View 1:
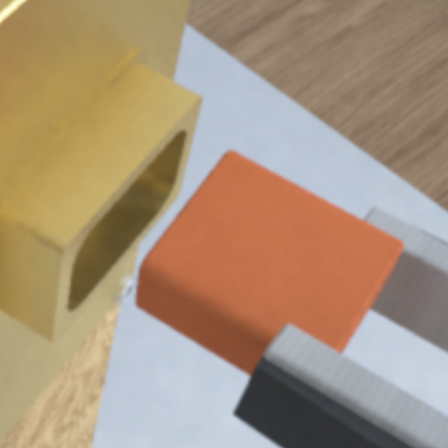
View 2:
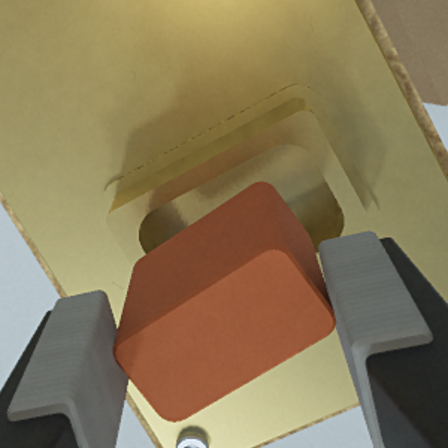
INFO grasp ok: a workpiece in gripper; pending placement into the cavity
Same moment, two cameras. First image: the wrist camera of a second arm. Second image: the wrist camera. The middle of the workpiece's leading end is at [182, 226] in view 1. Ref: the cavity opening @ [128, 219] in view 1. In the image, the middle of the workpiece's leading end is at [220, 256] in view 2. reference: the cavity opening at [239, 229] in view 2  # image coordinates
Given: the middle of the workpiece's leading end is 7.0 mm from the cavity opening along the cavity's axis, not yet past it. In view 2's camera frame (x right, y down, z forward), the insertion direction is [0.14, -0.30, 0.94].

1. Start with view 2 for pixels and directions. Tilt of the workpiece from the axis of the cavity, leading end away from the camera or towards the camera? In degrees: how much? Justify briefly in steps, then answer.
Leading end at [220, 256]
20 mm back along its center line: [221, 310]
If it were straight, that would be at [221, 310]
The difference has a component of 0.0 px towards the camera
At about 7.13 px/mm, that's 0.0 / 7.13 = 0.0 mm
Its rear end leans asin(0.0 / 20) = 0° that way
Answer: 0°
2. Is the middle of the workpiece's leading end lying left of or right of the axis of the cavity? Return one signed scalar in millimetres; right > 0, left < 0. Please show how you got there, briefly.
Leading end at [220, 256], cavity at [239, 229]
Gap along the axis ≈ 7.0 mm
Pushed straight in, it lands at [219, 241]
Its miss has a component of 19.9 px left
Scale that way ≈ 6.37 px/mm
Offset = 19.9 / 6.37 = 3.1 mm
Answer: -3.1
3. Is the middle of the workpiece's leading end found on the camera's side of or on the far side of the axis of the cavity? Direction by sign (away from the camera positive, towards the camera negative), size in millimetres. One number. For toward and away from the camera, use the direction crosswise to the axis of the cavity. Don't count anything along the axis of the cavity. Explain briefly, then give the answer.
View 2: leading end at [220, 256], cavity at [239, 229]
View 1: leading end at [182, 226], cavity at [128, 219]
Let g be the gap along the axis, d the offset away from view 2's camera, and s the offset to the right in view 2
s ≈ -3.1 mm
In view 2 it looks 3.9 mm out along the axis: 0.32 g + 0.95 d + 0.03 s = 3.9
In view 1 it looks 7.3 mm out along the axis: 0.97 g - 0.12 d - 0.23 s = 7.3
Solving: g = 7.0 mm, d = 1.8 mm
Answer: 1.8
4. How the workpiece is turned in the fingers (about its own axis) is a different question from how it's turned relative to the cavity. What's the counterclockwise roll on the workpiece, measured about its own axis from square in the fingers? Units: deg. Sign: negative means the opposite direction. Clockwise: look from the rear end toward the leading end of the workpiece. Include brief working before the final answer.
Across its leading end, its midline runs from [155, 298] to [288, 212]
Square in the fingers, that would run from [142, 273] to [301, 238]
So it's rolled about 21° counterclockwise
Answer: 21
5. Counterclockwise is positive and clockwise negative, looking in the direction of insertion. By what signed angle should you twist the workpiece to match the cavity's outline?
-7°
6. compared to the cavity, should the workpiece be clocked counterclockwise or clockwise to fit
clockwise
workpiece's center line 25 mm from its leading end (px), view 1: [334, 314]
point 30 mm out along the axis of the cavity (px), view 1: [309, 325]
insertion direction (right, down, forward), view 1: [-0.82, -0.48, 0.31]
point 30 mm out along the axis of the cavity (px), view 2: [245, 305]
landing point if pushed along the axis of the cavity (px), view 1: [141, 203]
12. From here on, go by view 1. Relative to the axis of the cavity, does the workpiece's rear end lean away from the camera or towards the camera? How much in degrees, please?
0°
